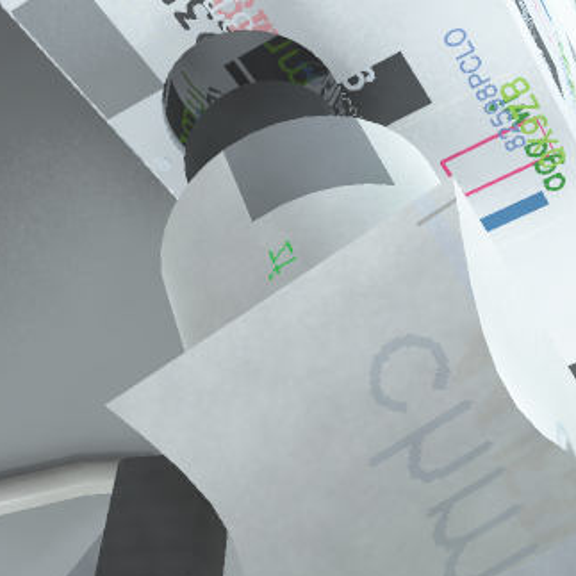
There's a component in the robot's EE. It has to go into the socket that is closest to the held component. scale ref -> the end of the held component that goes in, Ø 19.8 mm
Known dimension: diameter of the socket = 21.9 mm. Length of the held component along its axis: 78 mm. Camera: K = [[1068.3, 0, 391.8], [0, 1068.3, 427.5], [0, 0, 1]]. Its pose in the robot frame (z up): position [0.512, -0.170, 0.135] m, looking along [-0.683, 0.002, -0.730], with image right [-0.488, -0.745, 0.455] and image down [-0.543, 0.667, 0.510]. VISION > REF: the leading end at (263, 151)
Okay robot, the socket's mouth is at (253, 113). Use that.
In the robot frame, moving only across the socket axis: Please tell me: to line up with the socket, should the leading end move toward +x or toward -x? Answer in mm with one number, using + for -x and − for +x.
-3.4
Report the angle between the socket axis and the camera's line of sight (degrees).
33.8°
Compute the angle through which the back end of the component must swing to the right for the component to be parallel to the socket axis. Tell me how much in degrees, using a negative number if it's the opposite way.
-16.0
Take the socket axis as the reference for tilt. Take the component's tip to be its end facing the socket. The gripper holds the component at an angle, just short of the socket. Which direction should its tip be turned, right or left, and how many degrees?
Right, 16.0 degrees
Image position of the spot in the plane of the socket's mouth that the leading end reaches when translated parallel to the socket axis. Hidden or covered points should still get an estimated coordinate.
(264, 136)
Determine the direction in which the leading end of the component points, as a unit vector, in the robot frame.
[0.12, -0.23, -0.97]
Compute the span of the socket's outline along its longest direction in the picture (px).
183 px
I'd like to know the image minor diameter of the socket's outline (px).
155 px
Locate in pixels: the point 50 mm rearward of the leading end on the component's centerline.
(399, 447)
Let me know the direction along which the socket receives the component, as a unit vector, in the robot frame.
[0.00, -0.48, -0.88]
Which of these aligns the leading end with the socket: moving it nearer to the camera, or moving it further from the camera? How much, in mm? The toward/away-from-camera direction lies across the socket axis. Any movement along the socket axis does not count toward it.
Nearer, 3.1 mm
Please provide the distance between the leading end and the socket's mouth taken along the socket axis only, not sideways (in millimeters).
3.1 mm
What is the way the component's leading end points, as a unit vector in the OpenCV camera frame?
[-0.33, -0.71, 0.63]
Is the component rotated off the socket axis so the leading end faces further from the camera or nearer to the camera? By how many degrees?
Further, 3.9°
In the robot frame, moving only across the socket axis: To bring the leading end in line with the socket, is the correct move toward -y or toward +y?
-y
